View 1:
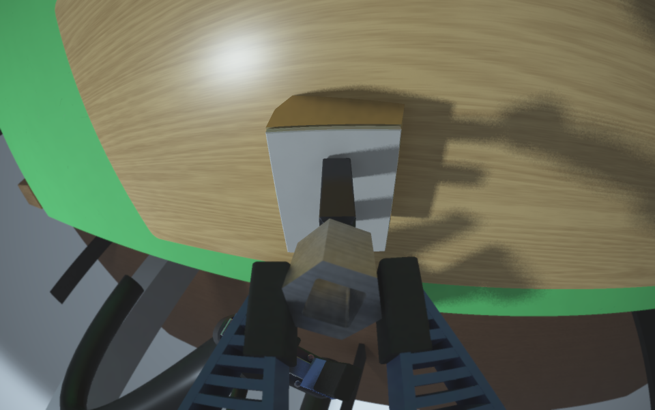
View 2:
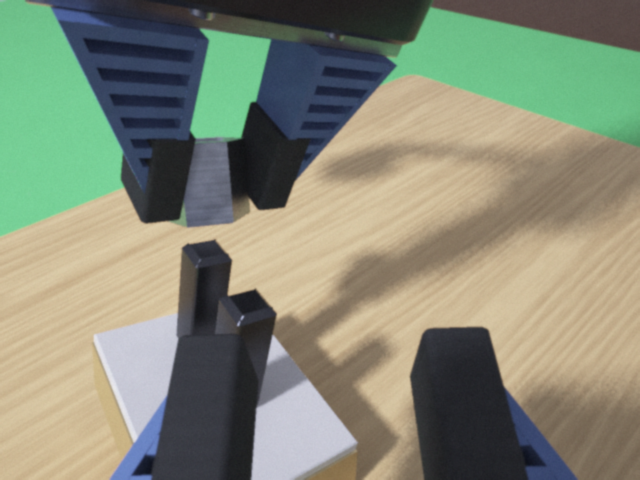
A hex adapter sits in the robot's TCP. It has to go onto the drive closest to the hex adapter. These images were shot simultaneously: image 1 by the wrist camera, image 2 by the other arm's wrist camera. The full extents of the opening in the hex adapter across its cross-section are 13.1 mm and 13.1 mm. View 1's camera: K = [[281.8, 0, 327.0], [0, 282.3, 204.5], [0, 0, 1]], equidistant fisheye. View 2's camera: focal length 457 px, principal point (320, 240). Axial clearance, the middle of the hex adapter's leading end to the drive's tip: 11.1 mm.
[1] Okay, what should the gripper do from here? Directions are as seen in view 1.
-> Tilt the hex adapter's tail end 2.5° to the right and 19.1° further from the camera, pivoting on its leading end. Roll it 20.3° anticlockwise, as seen from its tail end. Shift the hex adapter 1.4 mm further from the camera. Then guide it straight on.
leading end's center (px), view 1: (337, 255)
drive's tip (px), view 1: (337, 233)
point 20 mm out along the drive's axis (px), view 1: (338, 281)
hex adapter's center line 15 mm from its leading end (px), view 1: (335, 284)
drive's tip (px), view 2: (207, 248)
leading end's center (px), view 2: (208, 216)
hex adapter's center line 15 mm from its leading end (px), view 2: (203, 169)
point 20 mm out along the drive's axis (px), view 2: (212, 193)
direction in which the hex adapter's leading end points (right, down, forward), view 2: [0.03, 0.96, 0.29]
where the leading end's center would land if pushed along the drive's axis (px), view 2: (205, 246)
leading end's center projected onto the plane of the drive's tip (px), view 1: (337, 231)
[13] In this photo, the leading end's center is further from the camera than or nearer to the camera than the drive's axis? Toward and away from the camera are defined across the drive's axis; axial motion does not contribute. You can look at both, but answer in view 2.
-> further
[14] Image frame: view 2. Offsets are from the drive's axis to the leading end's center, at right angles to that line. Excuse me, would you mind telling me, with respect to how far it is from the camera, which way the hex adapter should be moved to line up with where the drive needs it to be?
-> Nearer the camera
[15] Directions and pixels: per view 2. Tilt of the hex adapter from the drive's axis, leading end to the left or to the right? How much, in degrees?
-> right, 10.7°
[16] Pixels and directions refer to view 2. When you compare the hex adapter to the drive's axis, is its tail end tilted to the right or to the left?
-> left
